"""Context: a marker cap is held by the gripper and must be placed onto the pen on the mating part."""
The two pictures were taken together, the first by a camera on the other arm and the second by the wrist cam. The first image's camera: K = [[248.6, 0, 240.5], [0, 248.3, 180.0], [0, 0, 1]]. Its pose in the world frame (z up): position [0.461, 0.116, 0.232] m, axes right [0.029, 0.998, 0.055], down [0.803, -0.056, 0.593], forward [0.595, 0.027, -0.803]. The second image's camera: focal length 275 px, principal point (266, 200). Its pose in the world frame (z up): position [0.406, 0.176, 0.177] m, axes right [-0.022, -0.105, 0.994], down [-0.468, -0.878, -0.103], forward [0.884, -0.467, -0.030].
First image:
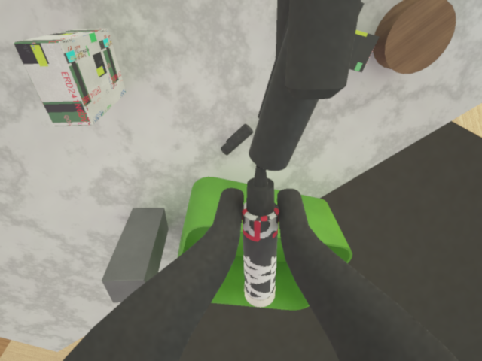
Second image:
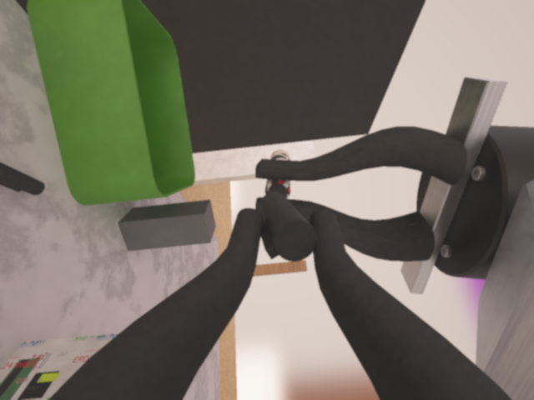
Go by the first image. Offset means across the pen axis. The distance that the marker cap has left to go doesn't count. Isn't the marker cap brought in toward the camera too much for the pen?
No
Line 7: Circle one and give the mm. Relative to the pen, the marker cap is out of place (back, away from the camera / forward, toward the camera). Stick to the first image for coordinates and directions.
Back, away from the camera, 1 mm
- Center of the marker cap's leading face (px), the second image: (273, 206)
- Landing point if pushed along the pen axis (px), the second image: (273, 203)
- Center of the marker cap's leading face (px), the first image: (268, 157)
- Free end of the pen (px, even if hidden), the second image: (276, 208)
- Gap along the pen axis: 2 mm
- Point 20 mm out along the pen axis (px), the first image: (261, 86)
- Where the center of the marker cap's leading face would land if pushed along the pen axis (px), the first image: (268, 164)
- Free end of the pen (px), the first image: (260, 165)
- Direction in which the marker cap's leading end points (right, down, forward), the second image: [-0.13, -0.22, 0.97]
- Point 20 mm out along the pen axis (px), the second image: (273, 239)
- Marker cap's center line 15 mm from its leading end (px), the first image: (288, 106)
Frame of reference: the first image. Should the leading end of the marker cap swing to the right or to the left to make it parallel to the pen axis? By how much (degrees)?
Right, 16 deg
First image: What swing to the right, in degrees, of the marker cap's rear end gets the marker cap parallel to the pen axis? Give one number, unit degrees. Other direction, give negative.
-16
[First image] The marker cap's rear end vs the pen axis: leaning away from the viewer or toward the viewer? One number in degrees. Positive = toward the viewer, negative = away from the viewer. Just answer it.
11
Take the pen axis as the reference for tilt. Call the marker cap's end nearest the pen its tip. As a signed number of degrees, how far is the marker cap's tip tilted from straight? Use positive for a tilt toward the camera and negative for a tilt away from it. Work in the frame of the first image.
-11°
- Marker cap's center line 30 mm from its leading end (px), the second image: (290, 233)
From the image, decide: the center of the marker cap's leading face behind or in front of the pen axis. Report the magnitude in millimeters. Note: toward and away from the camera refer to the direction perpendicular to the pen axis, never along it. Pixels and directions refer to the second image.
In front, 2 mm
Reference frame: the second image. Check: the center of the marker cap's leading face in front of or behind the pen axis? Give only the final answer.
In front
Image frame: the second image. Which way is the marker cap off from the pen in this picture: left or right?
left
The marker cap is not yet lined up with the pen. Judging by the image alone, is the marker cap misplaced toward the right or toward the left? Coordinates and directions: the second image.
Toward the left
